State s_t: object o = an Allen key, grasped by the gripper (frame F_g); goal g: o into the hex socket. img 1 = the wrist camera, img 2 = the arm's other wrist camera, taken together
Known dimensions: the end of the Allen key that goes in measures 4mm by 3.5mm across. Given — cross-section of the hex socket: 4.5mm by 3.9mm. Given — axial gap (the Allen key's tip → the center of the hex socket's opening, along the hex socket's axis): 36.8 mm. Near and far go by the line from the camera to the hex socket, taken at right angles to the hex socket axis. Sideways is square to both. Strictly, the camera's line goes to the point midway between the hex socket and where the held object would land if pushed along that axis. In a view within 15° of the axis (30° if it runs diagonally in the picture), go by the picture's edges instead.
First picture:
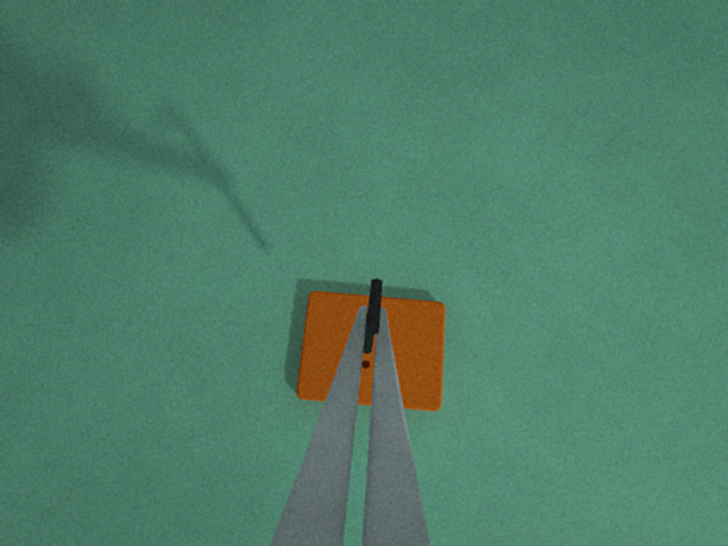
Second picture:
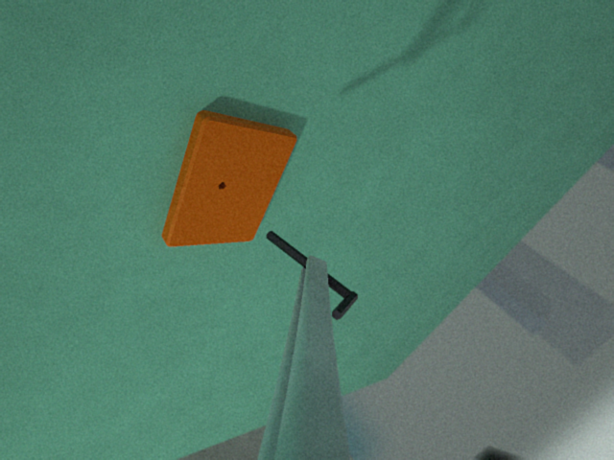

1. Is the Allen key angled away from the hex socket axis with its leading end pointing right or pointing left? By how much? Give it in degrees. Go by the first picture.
3° left
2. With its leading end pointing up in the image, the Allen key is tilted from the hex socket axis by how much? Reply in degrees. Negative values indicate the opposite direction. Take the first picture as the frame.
-20
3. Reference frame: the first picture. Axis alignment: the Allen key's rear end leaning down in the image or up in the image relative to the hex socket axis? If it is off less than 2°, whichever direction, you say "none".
up
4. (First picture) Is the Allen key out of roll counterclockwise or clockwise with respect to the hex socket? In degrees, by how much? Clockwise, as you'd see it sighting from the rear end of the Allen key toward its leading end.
Hard to tell from this view: somewhere between 16° clockwise and 16° counterclockwise. I'd look again from closer, or from another side.
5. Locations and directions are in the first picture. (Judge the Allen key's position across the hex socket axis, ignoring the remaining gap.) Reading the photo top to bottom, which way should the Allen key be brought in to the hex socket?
Toward the bottom
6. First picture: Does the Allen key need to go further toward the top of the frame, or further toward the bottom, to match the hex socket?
Further toward the bottom
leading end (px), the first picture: [367, 350]
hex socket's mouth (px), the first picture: [365, 364]
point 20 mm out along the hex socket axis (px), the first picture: [366, 361]
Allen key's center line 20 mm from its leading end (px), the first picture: [370, 324]
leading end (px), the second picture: [268, 233]
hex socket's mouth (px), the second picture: [222, 185]
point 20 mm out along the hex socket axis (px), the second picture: [243, 210]
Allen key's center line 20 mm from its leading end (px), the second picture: [305, 262]
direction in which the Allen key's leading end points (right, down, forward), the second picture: [-0.78, -0.58, 0.24]
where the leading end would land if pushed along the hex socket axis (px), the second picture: [227, 186]
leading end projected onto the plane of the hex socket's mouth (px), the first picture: [366, 358]
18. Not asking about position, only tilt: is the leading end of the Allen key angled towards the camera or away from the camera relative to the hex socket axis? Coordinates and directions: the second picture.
towards
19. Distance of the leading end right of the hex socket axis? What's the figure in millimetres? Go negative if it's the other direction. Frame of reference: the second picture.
2
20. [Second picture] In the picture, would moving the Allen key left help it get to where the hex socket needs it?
Yes
